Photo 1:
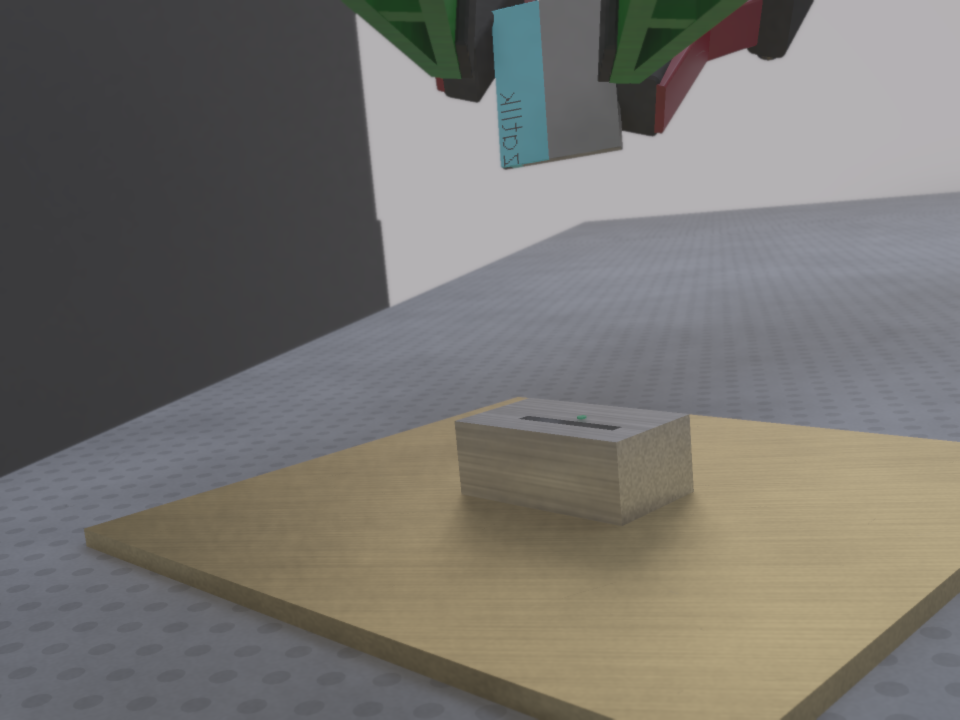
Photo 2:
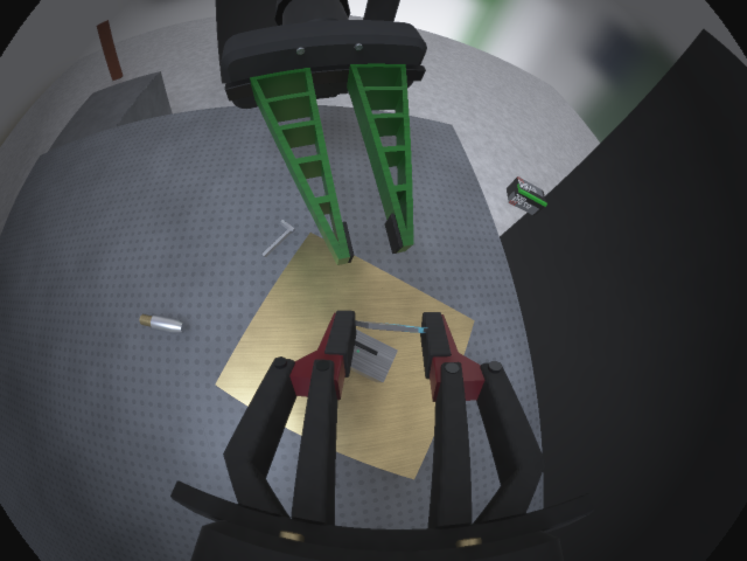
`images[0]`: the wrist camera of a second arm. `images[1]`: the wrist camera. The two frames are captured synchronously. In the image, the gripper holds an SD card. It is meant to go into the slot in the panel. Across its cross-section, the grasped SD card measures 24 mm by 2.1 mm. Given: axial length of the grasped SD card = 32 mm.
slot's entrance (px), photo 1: (568, 422)
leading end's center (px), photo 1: (560, 159)
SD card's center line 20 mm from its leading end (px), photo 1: (554, 58)
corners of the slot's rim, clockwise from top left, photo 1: (518, 418), (527, 415), (622, 426), (613, 430)
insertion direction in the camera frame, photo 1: [0.09, 0.98, 0.17]
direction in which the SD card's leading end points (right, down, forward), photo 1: [0.06, 0.99, -0.10]
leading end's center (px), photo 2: (374, 324)
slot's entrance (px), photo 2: (360, 345)
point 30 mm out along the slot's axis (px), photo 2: (370, 337)
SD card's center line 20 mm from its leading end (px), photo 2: (388, 326)
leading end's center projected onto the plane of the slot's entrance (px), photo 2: (356, 341)
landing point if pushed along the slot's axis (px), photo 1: (580, 425)
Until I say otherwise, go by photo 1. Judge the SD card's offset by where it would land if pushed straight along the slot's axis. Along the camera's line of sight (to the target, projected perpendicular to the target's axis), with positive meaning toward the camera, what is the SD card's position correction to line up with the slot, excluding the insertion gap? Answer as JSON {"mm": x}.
{"mm": -3.2}
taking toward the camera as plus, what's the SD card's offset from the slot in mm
+3.2 mm
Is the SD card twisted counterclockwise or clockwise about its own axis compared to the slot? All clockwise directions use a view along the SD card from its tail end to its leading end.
counterclockwise
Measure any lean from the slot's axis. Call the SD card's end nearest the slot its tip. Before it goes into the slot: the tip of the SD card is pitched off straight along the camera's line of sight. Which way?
Toward the lens
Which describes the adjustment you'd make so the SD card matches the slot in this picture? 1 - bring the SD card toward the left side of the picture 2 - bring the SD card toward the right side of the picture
1
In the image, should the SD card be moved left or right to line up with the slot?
Left
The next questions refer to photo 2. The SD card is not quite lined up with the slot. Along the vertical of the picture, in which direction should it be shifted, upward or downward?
Downward
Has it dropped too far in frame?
No
